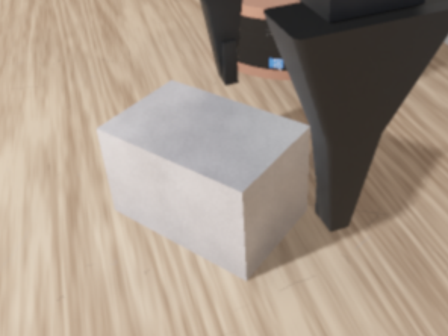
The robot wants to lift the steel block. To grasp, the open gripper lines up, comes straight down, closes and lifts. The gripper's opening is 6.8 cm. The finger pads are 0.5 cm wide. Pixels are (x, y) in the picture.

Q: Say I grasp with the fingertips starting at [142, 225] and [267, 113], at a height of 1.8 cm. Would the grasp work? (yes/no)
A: yes
